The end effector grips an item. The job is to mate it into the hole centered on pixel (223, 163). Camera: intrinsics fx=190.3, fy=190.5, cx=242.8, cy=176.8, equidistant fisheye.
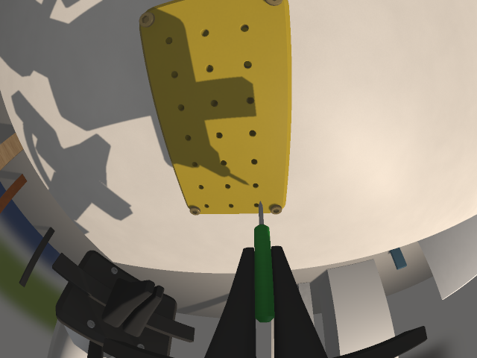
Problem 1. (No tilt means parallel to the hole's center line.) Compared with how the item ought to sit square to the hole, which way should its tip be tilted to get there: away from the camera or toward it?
Away from the camera
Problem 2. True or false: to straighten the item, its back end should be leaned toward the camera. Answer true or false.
true
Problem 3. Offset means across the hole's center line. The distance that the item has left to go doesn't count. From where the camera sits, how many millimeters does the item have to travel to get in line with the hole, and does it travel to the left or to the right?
18.6 mm, to the left
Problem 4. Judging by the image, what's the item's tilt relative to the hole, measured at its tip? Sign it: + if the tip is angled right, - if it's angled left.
-2°
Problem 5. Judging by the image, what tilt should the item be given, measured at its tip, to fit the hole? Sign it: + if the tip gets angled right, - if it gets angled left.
2°
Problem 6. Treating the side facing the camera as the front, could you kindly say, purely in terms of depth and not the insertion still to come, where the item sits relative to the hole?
Behind it
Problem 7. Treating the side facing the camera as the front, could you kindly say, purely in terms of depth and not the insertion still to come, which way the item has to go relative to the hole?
Toward the front
